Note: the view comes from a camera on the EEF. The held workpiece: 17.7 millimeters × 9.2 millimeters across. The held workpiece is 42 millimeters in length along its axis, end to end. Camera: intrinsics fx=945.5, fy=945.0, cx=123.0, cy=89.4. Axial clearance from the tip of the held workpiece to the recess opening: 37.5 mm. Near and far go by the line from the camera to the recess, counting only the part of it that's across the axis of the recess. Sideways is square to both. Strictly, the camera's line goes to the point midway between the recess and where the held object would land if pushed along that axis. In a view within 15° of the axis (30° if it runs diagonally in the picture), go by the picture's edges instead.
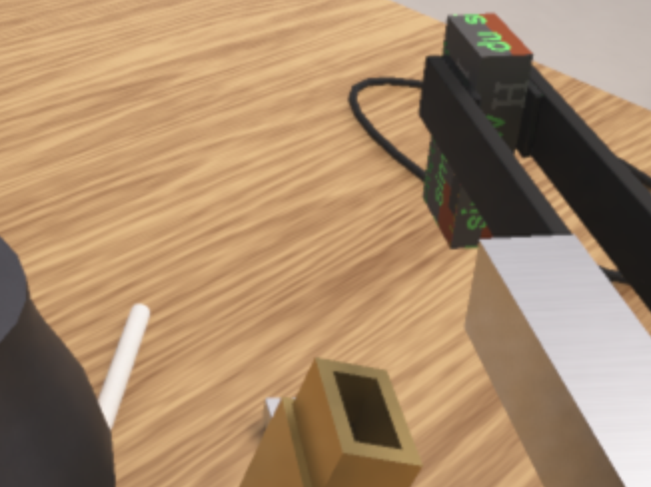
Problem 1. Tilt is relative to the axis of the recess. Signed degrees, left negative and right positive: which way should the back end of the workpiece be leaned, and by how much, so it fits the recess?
+14°

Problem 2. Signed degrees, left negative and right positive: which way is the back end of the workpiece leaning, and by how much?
-14°

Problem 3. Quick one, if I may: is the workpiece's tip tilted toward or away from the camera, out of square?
Away

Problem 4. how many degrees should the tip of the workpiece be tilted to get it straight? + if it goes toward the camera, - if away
+10°

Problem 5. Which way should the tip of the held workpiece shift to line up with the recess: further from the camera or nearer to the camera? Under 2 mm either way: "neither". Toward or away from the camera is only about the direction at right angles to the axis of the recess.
nearer

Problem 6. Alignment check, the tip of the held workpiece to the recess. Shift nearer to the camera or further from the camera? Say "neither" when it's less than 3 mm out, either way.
nearer
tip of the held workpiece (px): (458, 221)
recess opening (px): (366, 408)
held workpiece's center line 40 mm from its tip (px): (487, 43)
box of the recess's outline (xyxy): [332, 370, 402, 450]
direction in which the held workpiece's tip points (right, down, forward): [0.04, 0.88, 0.48]
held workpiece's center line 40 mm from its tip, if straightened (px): (549, 49)
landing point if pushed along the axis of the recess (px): (386, 355)
